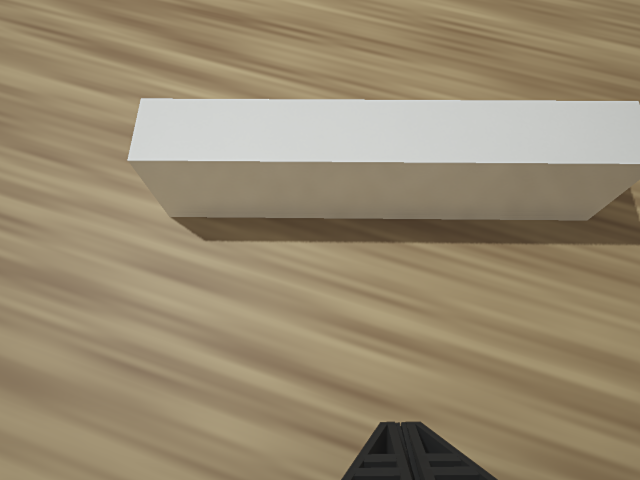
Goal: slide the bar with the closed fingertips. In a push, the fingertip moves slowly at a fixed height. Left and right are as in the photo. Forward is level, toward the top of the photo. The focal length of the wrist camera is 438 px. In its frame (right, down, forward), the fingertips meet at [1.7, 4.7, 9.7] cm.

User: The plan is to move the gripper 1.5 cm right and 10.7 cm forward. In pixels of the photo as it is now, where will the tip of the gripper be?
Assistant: [423, 76]

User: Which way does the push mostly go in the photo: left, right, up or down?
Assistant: up

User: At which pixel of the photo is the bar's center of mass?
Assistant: [382, 164]

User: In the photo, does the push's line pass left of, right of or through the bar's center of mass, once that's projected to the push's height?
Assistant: Right of it

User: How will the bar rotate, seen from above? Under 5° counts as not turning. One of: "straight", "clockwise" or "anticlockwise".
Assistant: anticlockwise
